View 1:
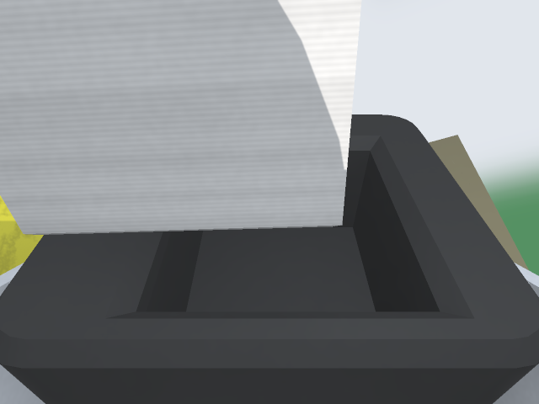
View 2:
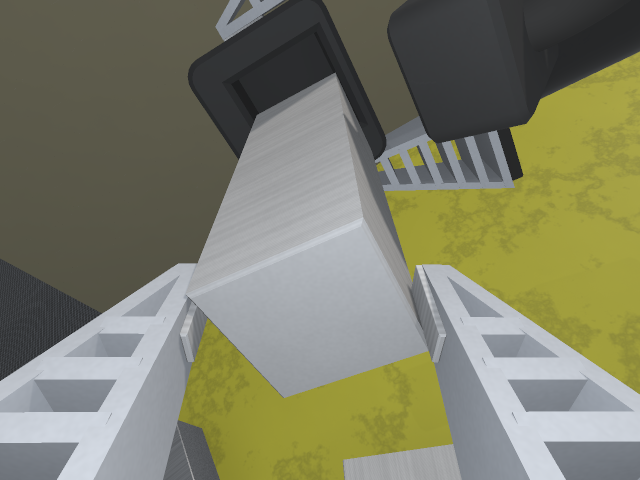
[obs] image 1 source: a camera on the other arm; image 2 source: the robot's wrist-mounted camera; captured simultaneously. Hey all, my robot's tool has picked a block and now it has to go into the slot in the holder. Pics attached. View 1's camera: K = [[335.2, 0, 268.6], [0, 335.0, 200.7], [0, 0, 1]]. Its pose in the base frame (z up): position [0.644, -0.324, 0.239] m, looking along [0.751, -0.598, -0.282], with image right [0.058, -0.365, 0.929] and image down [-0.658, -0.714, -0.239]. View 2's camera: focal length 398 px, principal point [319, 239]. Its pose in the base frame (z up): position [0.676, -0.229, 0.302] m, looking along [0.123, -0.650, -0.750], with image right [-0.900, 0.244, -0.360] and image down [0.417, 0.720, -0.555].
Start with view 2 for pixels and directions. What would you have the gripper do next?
Tilt the block's rear end 4 degrees to the right and 6 degrees toward the top of the picture, pivoting on its tip. Shift the block 5.6 mm to the left and 8.0 mm toward the top of the picture. Then slide it straight in.

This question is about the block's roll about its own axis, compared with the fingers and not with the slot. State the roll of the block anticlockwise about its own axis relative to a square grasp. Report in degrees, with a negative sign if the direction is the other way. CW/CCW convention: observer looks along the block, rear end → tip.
28

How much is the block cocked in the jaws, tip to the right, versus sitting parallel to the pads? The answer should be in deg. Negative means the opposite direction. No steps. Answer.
0
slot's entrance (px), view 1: [283, 199]
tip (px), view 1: [208, 162]
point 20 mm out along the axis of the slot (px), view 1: [288, 50]
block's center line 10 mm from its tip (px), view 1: [193, 79]
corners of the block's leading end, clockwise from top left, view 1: [138, 126], [309, 118], [332, 226], [38, 234]
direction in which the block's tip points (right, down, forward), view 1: [0.05, 0.83, 0.56]
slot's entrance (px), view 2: [298, 104]
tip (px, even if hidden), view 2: [315, 132]
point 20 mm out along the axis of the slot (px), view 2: [300, 116]
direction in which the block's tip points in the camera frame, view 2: [-0.01, -0.56, 0.83]
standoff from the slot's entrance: 7.1 mm
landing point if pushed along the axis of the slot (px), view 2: [314, 127]
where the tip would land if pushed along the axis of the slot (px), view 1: [214, 205]
